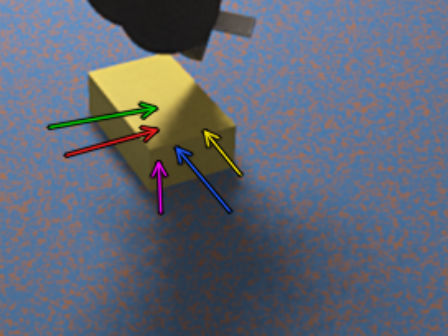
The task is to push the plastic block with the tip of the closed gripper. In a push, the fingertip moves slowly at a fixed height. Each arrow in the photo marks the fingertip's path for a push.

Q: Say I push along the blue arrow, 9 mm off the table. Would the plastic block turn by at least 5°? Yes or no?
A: No
